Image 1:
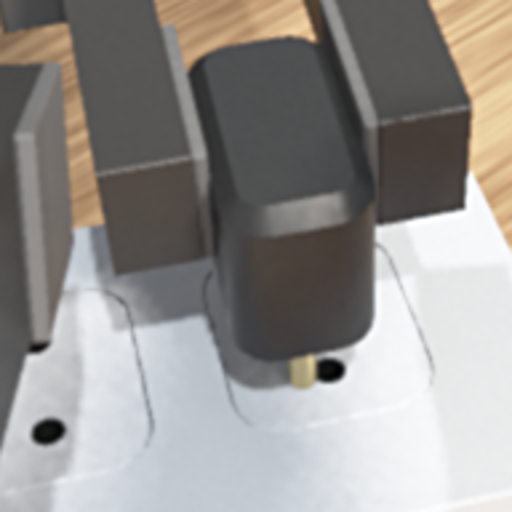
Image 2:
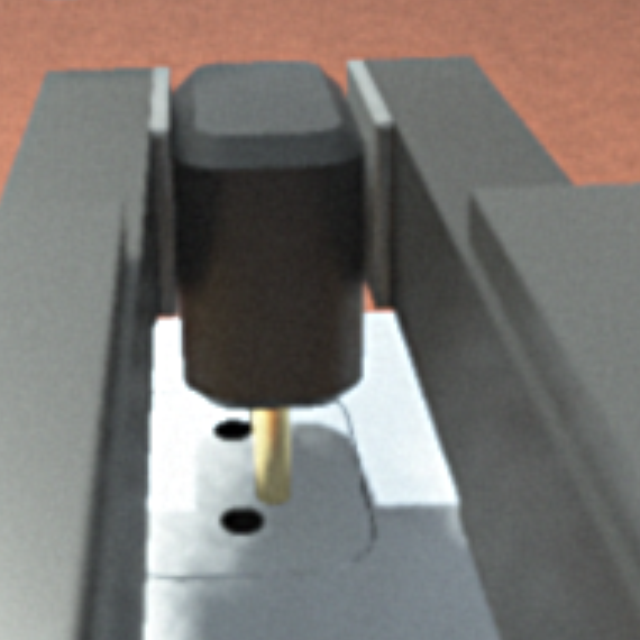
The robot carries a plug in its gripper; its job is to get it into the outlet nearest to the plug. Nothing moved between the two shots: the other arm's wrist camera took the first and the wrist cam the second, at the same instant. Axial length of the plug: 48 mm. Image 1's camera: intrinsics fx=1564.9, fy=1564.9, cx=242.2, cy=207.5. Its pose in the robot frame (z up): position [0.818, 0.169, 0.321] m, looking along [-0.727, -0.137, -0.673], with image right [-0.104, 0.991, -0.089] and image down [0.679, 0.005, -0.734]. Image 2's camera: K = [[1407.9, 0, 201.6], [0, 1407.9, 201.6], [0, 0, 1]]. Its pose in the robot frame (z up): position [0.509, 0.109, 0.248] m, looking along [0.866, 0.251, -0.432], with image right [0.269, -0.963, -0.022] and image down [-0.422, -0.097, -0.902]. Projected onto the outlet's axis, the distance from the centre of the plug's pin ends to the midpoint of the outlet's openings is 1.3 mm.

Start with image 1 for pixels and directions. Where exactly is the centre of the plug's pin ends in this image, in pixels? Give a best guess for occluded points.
[290, 331]
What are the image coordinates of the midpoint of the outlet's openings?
[314, 327]
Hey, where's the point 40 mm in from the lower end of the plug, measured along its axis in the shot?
[279, 155]
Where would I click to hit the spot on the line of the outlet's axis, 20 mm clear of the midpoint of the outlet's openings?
[306, 235]
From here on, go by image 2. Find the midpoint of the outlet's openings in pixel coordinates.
[237, 473]
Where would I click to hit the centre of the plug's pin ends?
[268, 458]
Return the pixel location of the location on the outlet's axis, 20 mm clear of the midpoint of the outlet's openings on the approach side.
[235, 336]
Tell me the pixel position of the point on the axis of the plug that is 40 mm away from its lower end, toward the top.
[263, 157]
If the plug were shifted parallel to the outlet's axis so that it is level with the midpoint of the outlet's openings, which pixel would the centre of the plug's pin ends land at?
[268, 466]
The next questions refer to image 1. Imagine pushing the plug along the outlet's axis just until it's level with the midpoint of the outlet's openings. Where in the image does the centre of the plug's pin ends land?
[290, 337]
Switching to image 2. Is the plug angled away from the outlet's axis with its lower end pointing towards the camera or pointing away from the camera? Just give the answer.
Towards
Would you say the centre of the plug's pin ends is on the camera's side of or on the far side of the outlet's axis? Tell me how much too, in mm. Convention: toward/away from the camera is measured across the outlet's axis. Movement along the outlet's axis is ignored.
Far side, 1.3 mm
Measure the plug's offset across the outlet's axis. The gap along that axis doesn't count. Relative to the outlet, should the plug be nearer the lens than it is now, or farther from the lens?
Nearer
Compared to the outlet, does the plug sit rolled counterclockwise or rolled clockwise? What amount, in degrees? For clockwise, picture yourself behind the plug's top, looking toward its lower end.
Clockwise, 1.2°
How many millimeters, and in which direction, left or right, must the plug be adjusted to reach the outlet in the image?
4.0 mm, left
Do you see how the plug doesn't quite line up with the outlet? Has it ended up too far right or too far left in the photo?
It's ended up too far right.
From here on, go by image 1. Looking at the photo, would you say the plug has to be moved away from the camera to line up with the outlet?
Yes
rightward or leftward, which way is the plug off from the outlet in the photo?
leftward
